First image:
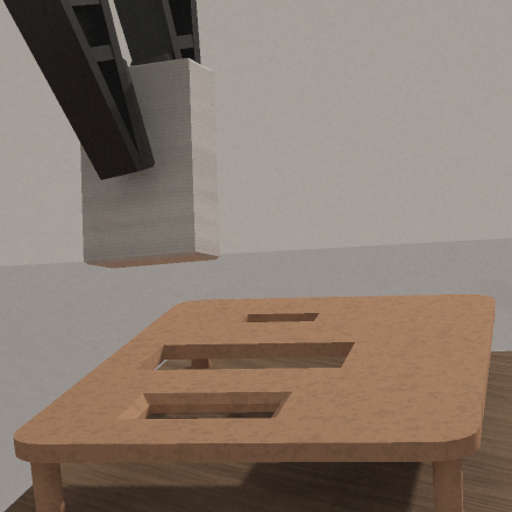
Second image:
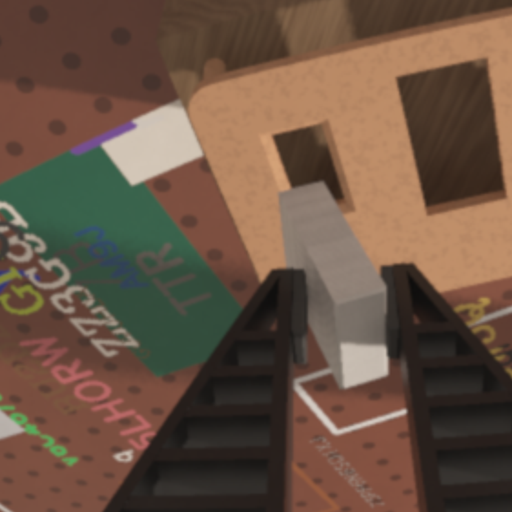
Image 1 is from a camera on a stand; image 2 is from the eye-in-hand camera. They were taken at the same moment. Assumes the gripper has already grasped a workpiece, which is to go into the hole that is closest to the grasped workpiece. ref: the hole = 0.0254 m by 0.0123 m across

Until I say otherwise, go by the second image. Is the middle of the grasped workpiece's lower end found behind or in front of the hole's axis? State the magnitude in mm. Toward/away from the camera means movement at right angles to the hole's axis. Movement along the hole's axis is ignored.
in front, 7.6 mm
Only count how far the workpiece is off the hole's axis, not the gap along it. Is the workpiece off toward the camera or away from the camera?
toward the camera
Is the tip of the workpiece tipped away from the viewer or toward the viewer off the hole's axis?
away
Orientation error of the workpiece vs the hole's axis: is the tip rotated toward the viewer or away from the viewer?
away
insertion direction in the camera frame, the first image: [0.05, 0.97, 0.23]
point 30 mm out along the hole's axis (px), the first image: (193, 245)
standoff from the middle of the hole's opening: 27.2 mm
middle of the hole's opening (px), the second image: (309, 174)
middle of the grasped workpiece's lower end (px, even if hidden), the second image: (303, 229)
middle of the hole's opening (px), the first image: (206, 405)
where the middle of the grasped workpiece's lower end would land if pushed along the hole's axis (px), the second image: (299, 149)
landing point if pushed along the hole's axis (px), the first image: (164, 405)
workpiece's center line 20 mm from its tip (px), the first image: (148, 152)
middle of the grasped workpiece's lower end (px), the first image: (152, 262)
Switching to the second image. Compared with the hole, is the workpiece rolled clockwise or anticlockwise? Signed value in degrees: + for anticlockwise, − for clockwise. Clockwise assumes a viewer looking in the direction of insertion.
-12
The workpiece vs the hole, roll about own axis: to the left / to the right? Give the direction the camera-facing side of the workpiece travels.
right
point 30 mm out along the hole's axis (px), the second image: (315, 264)
